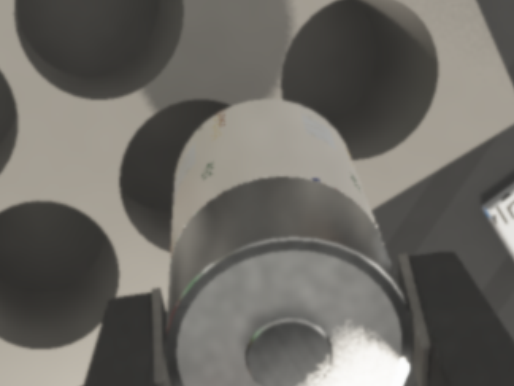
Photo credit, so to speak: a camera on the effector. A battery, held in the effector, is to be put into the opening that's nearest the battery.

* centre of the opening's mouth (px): [198, 180]
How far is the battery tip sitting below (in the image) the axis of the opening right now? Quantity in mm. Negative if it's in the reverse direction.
-4.7
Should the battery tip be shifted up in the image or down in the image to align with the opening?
down
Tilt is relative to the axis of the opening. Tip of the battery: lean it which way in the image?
Left
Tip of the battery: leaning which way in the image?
Right
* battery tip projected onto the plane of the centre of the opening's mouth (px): [234, 157]
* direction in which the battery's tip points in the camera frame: [0.04, -0.50, 0.86]
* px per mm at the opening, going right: 4.7
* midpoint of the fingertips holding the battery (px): [279, 292]
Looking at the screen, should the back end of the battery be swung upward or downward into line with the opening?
upward
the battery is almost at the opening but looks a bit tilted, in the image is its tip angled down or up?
its tip is angled up.
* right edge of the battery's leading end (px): [353, 189]
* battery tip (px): [263, 186]
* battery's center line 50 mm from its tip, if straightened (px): [341, 265]
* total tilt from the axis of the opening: 12.2°
